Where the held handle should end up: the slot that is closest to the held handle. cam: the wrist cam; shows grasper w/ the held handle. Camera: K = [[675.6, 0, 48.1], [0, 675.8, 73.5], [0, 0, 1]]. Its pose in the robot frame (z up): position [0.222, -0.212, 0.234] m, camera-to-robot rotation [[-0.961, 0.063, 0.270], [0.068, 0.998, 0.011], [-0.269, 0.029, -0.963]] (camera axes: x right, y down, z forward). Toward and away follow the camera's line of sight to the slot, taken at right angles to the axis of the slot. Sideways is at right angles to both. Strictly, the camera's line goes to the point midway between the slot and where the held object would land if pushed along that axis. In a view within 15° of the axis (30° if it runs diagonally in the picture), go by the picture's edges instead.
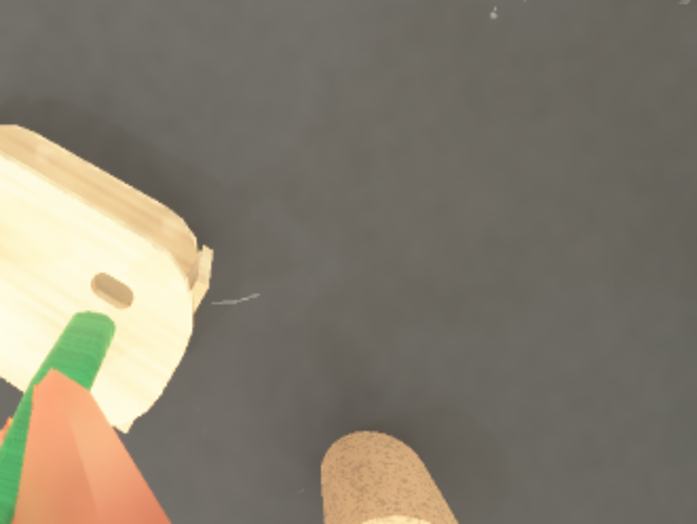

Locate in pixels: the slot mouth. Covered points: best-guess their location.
(112, 290)
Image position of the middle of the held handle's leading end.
(96, 319)
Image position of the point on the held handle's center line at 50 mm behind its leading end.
(34, 435)
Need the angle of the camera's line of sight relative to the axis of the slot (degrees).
22°
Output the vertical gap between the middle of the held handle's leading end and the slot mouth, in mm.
17.8 mm
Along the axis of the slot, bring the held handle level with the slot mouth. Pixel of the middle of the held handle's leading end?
(111, 291)
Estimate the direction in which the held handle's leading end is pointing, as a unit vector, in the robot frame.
[0.03, 0.04, -1.00]
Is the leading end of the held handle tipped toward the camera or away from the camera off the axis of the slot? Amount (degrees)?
Away, 3°
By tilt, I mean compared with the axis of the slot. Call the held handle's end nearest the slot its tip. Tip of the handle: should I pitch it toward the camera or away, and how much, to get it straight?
Toward, 3°
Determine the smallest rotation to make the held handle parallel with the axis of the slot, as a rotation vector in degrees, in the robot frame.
[-3, 1, 0]
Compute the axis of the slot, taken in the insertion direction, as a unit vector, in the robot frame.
[0.00, 0.00, -1.00]
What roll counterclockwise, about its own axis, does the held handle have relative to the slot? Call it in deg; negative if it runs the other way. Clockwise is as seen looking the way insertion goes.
+22
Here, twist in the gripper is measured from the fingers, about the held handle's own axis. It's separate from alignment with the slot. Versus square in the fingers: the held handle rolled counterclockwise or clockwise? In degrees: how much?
Counterclockwise, 32°
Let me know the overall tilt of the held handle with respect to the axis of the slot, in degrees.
3°
